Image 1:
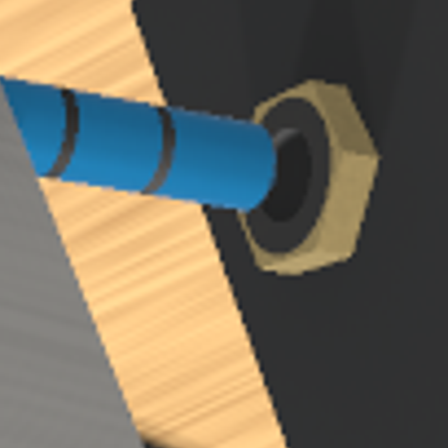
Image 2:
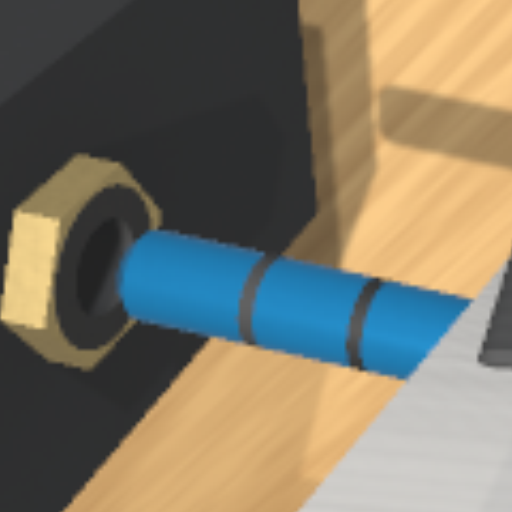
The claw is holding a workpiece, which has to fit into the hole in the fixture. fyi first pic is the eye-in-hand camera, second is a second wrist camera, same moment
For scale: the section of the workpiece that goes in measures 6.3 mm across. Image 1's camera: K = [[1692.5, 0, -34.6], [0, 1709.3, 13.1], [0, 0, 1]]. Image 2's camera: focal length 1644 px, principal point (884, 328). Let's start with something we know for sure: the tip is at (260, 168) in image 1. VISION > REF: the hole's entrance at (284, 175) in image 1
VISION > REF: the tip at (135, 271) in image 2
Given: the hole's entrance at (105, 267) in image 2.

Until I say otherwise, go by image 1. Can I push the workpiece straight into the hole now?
Yes. It's lined up and straight, so guide it straight in.
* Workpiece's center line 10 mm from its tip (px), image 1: (140, 147)
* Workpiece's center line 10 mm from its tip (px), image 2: (275, 303)
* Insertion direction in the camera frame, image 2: [-0.98, -0.21, 0.06]
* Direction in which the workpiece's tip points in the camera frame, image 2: [-0.98, -0.21, 0.06]
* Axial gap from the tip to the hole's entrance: 0.0020 m
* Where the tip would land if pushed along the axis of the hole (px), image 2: (107, 265)
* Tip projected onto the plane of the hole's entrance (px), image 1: (283, 172)

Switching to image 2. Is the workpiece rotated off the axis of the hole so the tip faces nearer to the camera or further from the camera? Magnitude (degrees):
0°
